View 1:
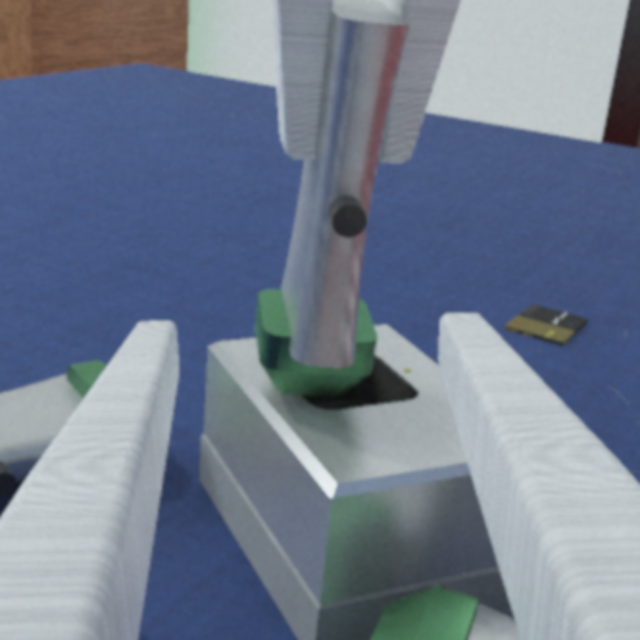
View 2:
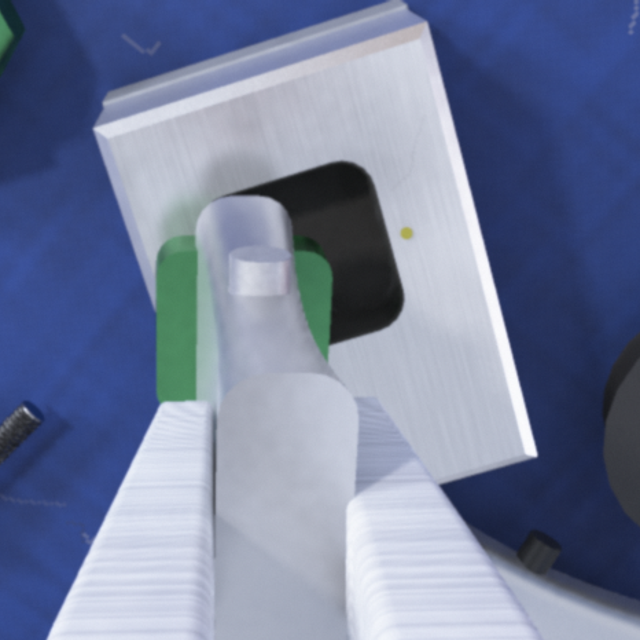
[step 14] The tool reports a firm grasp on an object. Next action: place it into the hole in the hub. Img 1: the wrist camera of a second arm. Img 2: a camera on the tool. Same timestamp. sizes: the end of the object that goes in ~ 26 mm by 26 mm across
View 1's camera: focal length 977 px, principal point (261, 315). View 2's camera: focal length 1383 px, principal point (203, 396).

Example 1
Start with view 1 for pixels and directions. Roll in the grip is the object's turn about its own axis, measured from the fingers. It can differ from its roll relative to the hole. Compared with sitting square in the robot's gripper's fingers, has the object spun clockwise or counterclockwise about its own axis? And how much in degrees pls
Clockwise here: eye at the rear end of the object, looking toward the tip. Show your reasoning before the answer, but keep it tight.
Across its tip, its midline runs from (273, 376) to (340, 381)
Square in the fingers, that would run from (273, 377) to (339, 380)
So it's rolled about 2° clockwise
Final answer: 2° clockwise

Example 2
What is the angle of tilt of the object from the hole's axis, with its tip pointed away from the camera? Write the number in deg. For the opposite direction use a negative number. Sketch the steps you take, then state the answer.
Tip at (306, 378)
50 mm back along its center line: (336, 177)
If it were straight, that would be at (325, 174)
The difference has a component of 1.7 px closer to the camera
At about 1.1 px/mm, that's 1.7 / 1.1 = 1.5 mm
Its rear end leans asin(1.5 / 50) = 2° that way, so its tip points farther from the camera
Final answer: +2

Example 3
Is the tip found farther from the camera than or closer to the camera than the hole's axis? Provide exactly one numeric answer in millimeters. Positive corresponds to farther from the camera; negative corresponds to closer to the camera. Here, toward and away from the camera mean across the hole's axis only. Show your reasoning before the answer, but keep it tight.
View 1: tip at (306, 378), hole at (346, 378)
View 2: tip at (236, 299), hole at (302, 264)
Let g be the gap along the axis, d the offset away from view 1's camera, and s the offset to the right in view 1
s ≈ -9.5 mm
In view 1 it looks -1.1 mm out along the axis: 0.9 g + 0.43 d + 0.01 s = -1.1
In view 2 it looks 3.1 mm out along the axis: 0.25 g - 0.88 d + 0.4 s = 3.1
Solving: g = 2.3 mm, d = -7.2 mm
Final answer: -7.2

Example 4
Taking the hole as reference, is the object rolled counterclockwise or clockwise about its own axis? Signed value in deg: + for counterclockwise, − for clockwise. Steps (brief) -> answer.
Across its tip, its midline runs from (273, 376) to (340, 381)
Matched to the hole, that would run from (275, 381) to (337, 376)
So it's rolled about 18° clockwise
Final answer: -18

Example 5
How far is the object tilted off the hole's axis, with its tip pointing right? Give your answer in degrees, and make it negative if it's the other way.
-3

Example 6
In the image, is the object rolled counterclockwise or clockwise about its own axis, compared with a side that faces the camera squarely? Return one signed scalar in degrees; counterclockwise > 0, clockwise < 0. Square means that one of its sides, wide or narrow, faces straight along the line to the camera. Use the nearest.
+10
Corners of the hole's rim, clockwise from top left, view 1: (271, 361), (370, 350), (424, 397), (318, 411)
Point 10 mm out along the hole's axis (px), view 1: (350, 341)
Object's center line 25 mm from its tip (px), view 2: (246, 353)
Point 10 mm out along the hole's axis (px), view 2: (306, 280)
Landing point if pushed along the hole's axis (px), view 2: (236, 296)
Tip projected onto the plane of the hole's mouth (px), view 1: (306, 387)
